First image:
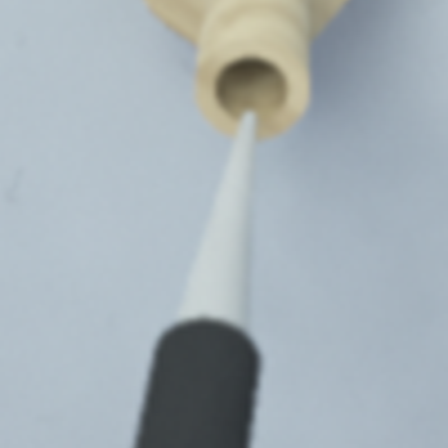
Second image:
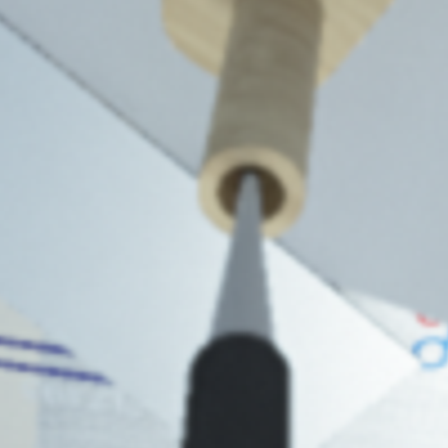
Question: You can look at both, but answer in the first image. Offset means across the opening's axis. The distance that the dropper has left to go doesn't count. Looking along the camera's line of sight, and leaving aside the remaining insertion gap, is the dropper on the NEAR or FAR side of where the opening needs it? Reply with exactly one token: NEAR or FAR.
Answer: FAR
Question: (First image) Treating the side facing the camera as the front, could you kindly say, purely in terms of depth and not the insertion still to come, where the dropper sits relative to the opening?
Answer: Behind it
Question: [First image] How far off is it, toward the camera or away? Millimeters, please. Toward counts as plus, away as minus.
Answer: -3.0 mm
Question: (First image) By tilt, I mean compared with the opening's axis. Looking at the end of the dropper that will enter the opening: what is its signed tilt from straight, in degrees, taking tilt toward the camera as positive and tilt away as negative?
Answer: 5°
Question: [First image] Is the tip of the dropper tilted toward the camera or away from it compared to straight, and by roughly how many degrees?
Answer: Toward the camera, 5°
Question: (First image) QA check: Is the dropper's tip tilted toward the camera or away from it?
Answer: The tip is tilted 5° toward the camera.
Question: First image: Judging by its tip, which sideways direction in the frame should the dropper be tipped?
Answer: Left
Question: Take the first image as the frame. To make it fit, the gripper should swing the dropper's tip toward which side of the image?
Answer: Left
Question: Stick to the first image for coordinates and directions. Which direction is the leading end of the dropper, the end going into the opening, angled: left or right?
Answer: right
